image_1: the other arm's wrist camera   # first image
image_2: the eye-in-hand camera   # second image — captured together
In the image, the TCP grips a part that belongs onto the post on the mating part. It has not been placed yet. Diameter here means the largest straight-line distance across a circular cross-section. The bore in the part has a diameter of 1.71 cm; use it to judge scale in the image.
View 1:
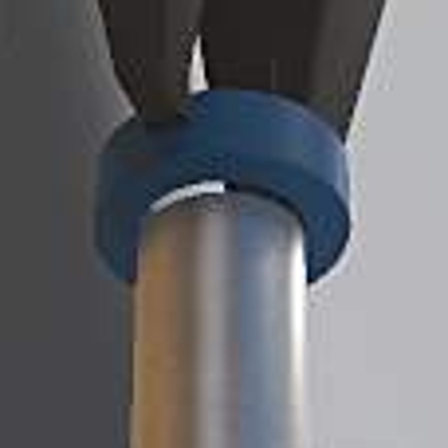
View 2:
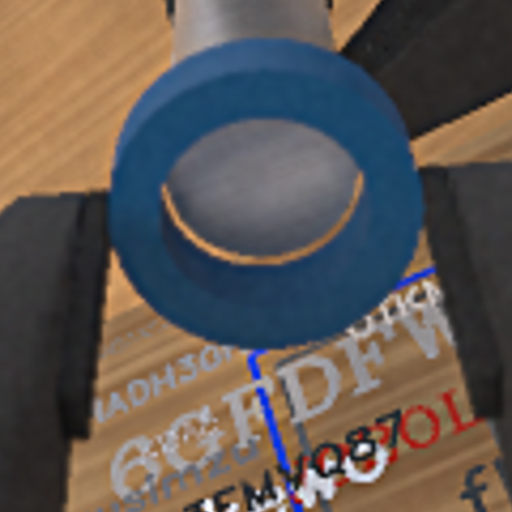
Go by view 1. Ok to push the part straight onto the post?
Yes. It's lined up and straight, so guide it straight on.
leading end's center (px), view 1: (220, 237)
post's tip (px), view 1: (220, 245)
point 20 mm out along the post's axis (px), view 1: (221, 90)
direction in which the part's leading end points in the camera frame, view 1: [-0.05, 0.90, -0.43]
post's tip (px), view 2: (261, 172)
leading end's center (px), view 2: (261, 177)
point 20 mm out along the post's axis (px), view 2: (268, 284)
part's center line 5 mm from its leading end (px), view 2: (263, 202)
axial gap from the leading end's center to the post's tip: 0.9 mm
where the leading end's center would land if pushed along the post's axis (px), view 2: (261, 172)
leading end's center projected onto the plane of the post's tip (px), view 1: (220, 245)
